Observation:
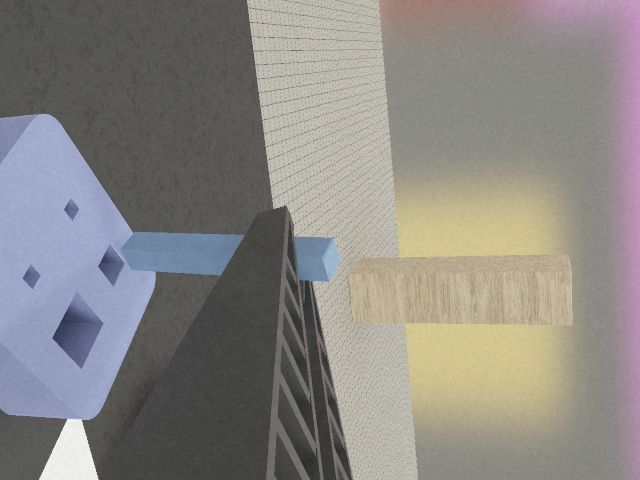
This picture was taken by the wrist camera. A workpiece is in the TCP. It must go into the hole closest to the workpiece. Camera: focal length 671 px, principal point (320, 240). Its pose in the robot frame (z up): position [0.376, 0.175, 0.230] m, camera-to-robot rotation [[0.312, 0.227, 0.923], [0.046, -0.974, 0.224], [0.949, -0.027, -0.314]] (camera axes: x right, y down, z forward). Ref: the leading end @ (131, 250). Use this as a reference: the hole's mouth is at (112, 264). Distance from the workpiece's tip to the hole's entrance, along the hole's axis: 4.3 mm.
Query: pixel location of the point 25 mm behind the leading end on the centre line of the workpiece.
(211, 254)
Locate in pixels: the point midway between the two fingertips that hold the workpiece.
(284, 239)
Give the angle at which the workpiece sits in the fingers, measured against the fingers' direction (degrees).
68
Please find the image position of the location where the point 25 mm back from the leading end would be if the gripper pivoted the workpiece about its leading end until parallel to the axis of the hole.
(217, 248)
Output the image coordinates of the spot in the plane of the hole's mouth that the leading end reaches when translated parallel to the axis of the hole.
(118, 251)
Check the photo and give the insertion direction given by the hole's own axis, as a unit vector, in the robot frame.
[0.00, 0.00, -1.00]
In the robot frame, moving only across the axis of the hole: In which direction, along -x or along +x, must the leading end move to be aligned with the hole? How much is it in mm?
1.9 mm -x
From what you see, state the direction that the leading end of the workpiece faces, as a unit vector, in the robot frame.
[0.10, 0.08, -0.99]
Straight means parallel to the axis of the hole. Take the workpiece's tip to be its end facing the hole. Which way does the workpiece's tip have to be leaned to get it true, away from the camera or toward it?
Toward
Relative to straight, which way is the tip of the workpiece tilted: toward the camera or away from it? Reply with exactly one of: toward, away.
away
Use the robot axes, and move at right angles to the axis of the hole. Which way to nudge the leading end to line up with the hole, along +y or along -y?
-y
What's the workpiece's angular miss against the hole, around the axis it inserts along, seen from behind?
9 degrees clockwise
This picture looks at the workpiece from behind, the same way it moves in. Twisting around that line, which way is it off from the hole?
Clockwise.
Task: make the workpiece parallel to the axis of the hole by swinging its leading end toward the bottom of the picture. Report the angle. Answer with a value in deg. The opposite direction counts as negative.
3
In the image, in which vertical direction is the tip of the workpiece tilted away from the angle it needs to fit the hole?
Up
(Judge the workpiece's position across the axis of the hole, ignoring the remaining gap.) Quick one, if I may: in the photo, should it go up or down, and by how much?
Down, 3.5 mm
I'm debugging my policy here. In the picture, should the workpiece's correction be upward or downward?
Downward
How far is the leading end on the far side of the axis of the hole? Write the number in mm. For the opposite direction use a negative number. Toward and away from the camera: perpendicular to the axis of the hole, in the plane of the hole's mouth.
2.7
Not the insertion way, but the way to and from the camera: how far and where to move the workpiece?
2.7 mm closer to the camera
